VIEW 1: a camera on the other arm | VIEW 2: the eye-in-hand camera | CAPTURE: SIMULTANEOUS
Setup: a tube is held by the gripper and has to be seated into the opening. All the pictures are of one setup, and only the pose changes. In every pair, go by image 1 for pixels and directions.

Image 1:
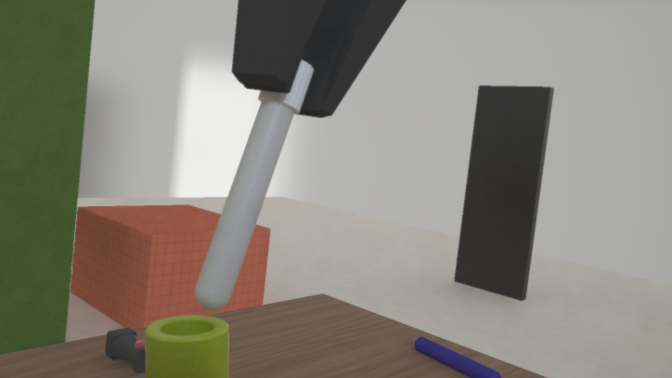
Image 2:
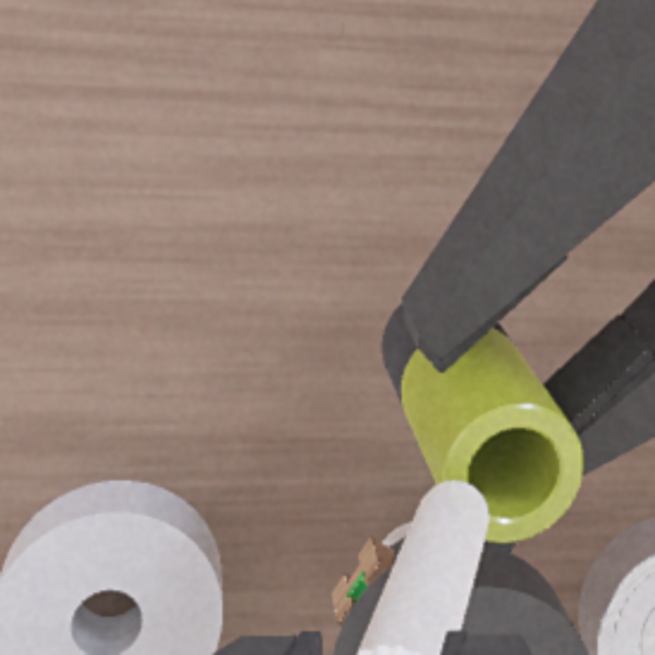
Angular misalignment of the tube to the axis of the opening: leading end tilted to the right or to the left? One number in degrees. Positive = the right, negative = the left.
-20.0

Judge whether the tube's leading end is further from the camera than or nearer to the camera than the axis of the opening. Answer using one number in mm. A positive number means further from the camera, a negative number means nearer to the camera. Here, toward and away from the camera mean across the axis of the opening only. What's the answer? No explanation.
6.4

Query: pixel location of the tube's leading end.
(207, 308)

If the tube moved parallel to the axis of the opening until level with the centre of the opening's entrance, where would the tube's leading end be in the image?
(207, 316)

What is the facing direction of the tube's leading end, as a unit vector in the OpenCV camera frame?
[-0.32, 0.94, -0.13]

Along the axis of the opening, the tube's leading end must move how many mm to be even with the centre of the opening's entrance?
1.7 mm

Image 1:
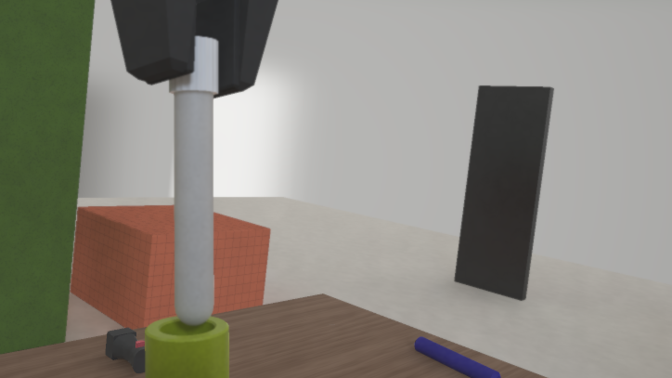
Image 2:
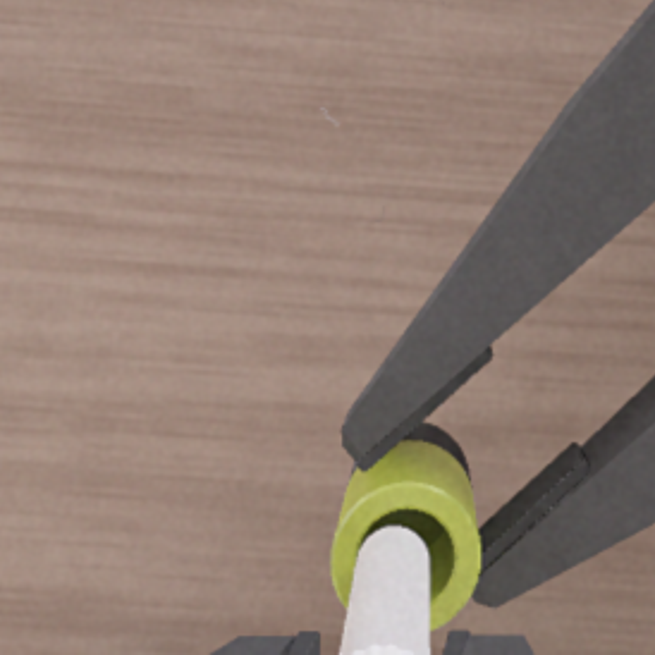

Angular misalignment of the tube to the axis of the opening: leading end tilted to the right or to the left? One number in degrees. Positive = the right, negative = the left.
0.0

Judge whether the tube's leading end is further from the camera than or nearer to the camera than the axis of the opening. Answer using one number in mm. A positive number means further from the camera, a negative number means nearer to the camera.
0.5

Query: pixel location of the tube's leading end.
(194, 324)

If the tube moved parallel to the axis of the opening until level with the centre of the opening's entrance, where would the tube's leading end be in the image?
(194, 325)

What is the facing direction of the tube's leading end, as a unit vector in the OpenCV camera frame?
[0.00, 1.00, 0.02]

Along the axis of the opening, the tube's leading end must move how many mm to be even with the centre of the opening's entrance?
0.2 mm

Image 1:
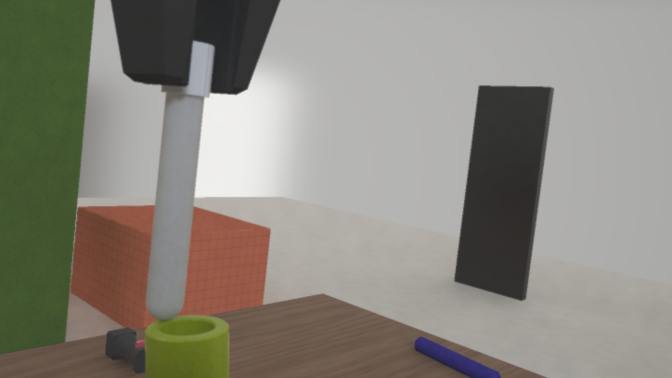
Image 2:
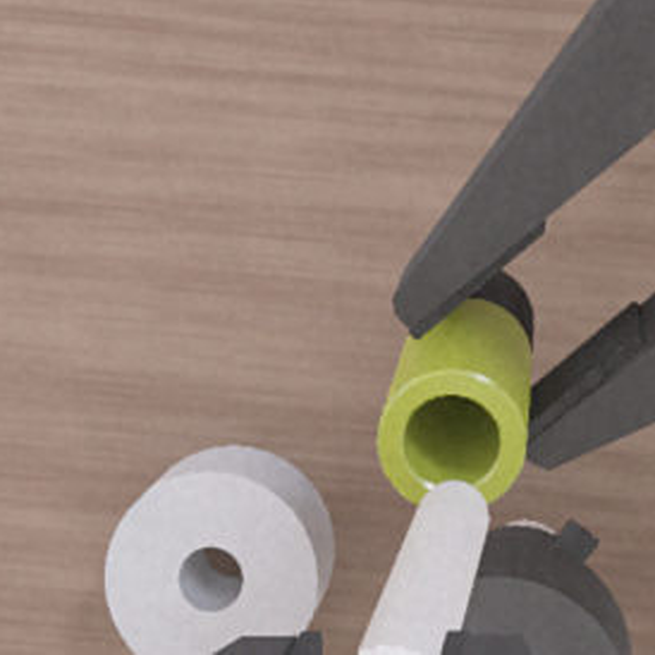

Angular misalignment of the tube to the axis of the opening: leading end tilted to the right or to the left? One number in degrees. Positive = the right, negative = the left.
-5.7

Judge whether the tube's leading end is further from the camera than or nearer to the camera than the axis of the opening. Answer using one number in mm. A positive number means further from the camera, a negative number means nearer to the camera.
5.6

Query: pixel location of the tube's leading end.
(163, 318)

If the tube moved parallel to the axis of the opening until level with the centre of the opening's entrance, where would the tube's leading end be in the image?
(163, 319)

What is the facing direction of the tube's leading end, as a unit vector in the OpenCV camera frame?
[-0.11, 0.99, 0.06]

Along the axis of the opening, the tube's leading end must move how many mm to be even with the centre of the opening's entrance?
0.2 mm

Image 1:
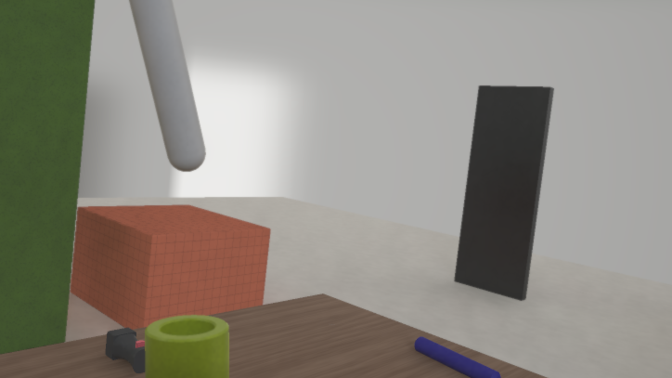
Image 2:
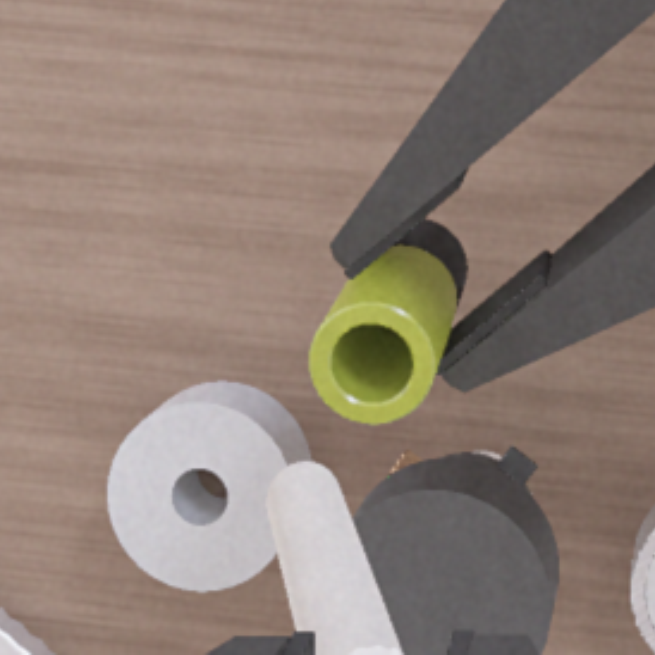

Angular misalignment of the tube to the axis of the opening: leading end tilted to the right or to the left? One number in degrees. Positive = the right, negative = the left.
12.4

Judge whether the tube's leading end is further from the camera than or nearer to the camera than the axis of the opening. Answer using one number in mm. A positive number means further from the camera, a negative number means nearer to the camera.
3.4

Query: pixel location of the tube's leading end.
(190, 170)

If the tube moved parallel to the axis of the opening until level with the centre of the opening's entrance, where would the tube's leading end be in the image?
(191, 321)

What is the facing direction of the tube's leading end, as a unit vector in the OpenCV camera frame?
[0.17, 0.94, 0.30]

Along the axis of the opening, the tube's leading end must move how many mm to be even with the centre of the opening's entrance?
32.3 mm

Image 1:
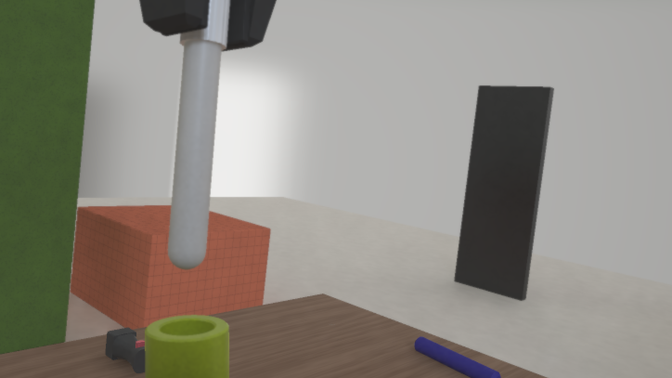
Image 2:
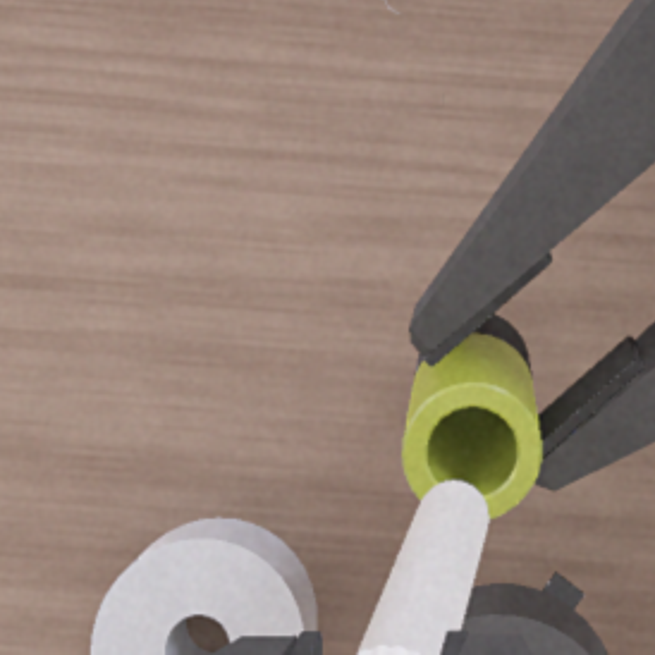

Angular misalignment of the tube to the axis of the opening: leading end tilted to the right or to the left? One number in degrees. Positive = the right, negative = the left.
-4.6

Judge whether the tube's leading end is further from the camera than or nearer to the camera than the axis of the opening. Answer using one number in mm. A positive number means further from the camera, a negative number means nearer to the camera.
3.2

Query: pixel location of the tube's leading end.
(185, 269)

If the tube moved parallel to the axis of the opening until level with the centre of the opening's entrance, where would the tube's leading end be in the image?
(185, 321)

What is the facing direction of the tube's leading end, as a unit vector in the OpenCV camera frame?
[-0.07, 1.00, -0.05]

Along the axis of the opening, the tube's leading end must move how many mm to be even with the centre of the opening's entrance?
11.3 mm
